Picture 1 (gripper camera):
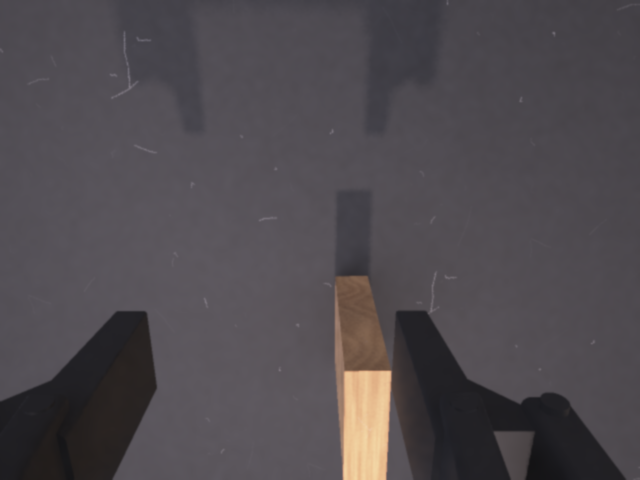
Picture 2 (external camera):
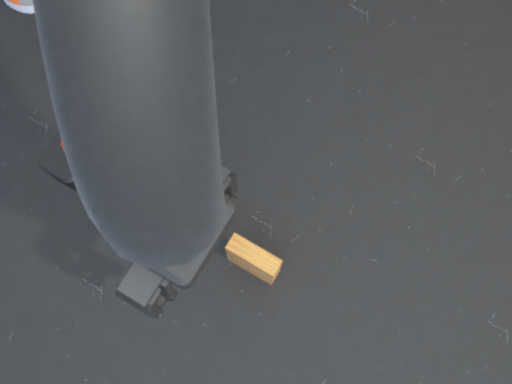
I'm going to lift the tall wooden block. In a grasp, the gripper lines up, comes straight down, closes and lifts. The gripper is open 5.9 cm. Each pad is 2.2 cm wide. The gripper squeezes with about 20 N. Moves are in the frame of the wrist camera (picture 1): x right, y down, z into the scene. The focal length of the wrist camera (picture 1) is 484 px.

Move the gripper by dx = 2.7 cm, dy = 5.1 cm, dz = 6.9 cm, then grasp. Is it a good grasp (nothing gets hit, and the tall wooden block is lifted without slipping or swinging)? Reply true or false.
true
